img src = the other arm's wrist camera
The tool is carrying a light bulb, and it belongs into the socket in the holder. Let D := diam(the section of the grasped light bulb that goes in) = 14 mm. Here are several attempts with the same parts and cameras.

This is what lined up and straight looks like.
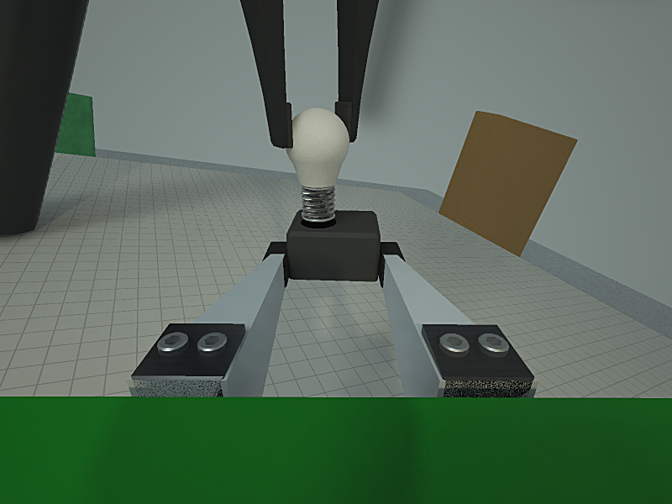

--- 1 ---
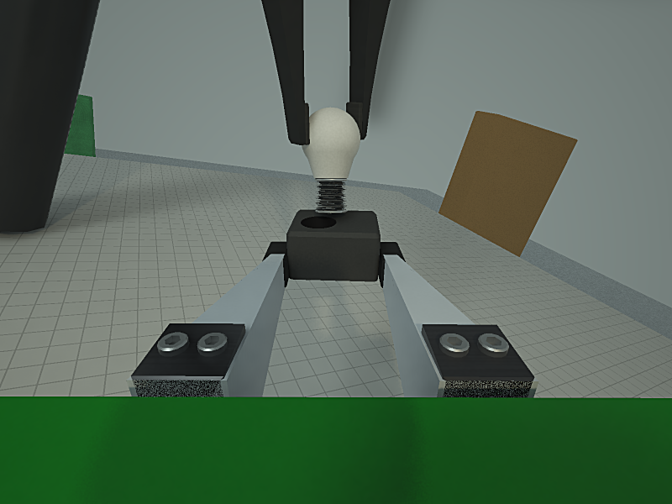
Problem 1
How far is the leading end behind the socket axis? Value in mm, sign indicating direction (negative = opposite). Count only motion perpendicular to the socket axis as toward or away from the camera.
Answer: 4.1

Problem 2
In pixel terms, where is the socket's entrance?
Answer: (318, 222)
